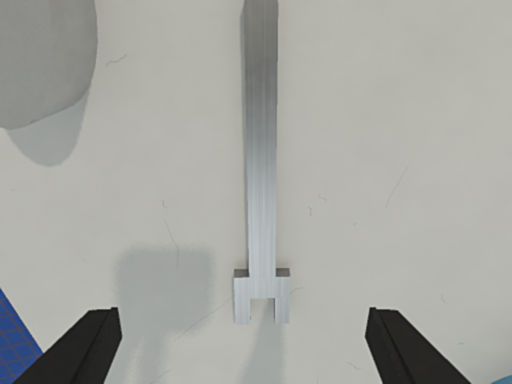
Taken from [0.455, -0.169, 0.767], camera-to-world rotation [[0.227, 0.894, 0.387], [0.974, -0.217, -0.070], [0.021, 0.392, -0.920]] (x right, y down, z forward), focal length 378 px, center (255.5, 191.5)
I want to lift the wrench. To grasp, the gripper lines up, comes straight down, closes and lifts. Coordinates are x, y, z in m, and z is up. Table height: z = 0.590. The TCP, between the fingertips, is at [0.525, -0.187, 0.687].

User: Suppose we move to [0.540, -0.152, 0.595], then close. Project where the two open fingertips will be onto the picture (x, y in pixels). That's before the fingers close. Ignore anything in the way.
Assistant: [254, 200] and [385, 201]

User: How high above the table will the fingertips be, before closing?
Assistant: 0.005 m

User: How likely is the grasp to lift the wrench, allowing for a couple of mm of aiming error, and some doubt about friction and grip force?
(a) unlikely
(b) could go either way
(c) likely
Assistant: a

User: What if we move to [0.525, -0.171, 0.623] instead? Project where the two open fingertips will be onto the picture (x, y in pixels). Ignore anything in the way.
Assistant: [204, 206] and [361, 207]

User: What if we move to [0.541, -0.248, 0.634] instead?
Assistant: [37, 290] and [193, 290]

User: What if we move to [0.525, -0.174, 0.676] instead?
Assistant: [175, 285] and [399, 286]

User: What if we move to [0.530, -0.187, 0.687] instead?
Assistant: [127, 335] and [368, 335]

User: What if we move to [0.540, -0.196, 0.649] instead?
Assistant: [144, 284] and [319, 284]
